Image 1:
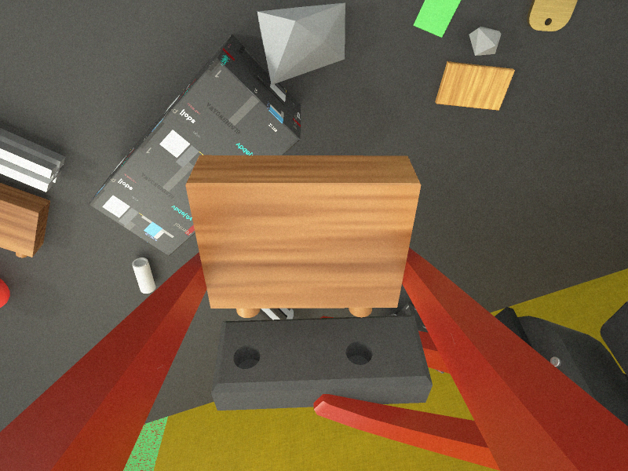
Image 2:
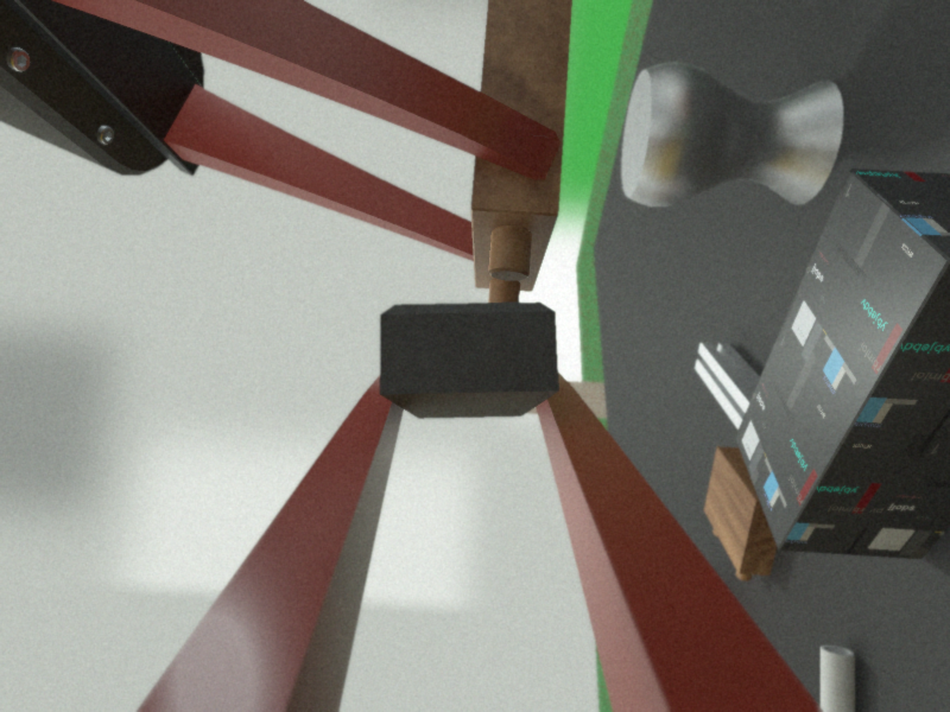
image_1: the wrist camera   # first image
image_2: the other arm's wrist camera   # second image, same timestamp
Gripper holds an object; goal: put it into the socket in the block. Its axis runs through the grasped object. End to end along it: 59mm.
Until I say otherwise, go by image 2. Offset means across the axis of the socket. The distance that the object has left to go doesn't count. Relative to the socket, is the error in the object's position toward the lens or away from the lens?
Toward the lens
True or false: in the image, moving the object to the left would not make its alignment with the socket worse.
True
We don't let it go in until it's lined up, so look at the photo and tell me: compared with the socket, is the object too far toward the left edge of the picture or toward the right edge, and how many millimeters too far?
Toward the right edge, 12 mm
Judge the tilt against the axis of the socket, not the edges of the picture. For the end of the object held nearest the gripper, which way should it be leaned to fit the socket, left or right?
left
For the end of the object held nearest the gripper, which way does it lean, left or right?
right
